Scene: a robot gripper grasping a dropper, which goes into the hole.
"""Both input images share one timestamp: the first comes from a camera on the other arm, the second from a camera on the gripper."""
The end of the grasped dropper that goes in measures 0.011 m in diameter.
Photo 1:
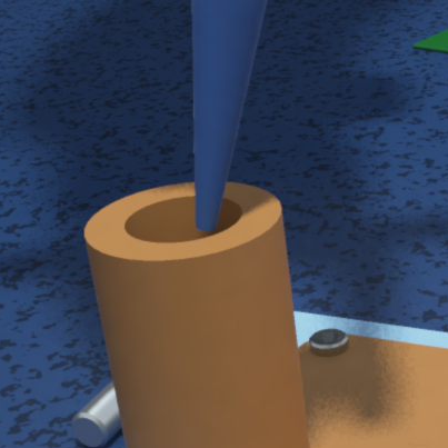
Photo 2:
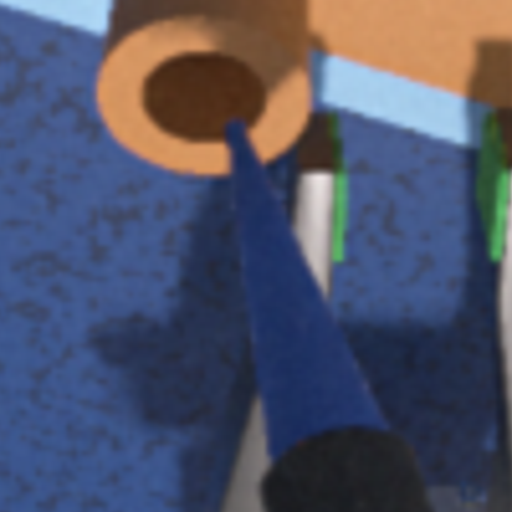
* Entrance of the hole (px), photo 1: (183, 218)
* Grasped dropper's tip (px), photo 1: (205, 226)
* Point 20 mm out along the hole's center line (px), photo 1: (155, 39)
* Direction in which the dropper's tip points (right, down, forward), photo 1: [-0.16, 0.88, 0.45]
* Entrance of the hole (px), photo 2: (203, 98)
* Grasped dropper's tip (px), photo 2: (234, 127)
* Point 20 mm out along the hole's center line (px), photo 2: (193, 246)
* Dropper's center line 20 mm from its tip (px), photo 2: (276, 271)
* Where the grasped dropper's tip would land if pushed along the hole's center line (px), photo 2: (234, 124)
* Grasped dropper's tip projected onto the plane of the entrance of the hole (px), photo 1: (206, 230)
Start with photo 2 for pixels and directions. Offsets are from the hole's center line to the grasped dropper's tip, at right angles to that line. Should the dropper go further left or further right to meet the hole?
left
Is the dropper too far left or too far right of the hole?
right
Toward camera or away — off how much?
3.4 mm away from the camera.
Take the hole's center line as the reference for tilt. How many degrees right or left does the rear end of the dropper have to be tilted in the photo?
13.0° left.
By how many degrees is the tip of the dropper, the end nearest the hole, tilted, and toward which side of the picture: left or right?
13.0° to the left
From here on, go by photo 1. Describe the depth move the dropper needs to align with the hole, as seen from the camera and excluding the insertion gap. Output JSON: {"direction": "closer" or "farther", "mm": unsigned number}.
{"direction": "farther", "mm": 4.2}
